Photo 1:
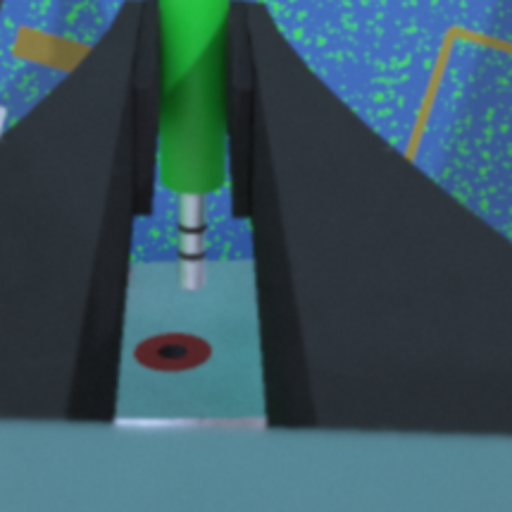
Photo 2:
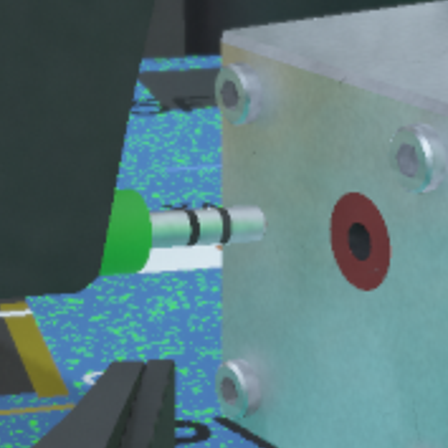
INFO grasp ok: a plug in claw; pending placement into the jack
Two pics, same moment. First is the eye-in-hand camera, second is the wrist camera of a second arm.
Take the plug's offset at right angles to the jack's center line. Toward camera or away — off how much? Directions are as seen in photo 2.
1.6 mm away from the camera.
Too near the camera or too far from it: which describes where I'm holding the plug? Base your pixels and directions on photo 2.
Too far from it.
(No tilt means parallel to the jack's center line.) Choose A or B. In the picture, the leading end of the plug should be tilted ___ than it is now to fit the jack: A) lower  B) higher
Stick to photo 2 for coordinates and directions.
B
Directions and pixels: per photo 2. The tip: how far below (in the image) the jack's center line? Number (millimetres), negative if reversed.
-3.7
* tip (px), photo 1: (191, 285)
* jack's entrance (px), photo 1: (172, 351)
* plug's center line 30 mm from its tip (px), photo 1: (193, 52)
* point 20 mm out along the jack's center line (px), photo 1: (164, 198)
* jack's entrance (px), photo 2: (359, 241)
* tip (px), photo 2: (259, 223)
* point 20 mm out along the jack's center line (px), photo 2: (188, 277)
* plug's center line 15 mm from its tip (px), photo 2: (122, 231)
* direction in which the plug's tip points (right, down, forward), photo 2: [0.86, -0.06, 0.51]
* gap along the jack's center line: 10.0 mm
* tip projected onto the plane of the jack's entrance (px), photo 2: (343, 206)
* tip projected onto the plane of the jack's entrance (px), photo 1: (195, 362)
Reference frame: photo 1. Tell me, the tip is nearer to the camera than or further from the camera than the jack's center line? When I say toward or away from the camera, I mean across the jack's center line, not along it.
nearer
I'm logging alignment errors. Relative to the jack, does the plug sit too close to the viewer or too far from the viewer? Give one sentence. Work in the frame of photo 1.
It sits too close to the viewer.
